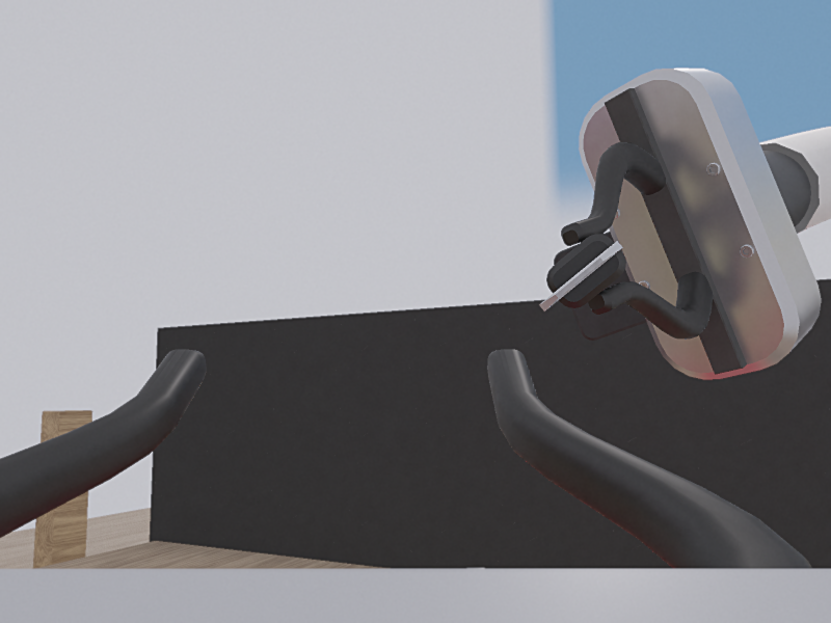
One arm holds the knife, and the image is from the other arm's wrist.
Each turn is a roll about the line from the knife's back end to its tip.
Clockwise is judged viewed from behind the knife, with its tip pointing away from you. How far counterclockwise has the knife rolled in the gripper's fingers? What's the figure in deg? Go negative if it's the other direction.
-18
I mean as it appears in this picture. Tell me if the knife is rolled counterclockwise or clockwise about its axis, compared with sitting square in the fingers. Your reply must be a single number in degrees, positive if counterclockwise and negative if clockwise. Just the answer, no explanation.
18
